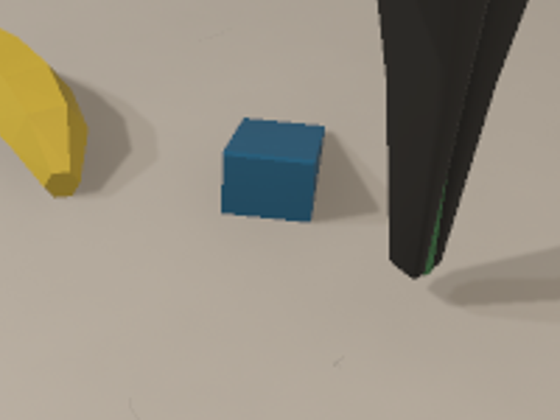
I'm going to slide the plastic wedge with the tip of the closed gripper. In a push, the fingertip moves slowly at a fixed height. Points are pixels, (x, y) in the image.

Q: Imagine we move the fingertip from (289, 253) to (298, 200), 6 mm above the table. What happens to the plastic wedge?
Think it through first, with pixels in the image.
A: In the image, it goes mostly up.
The center of mass is at (274, 163). Projected to the push's height, it's at (273, 169).
The push's line passes right of the center of mass.
Pushing up, right of the center of mass, turns it counterclockwise.
Answer: It slides, and turns counterclockwise by about 15° (seen from above).
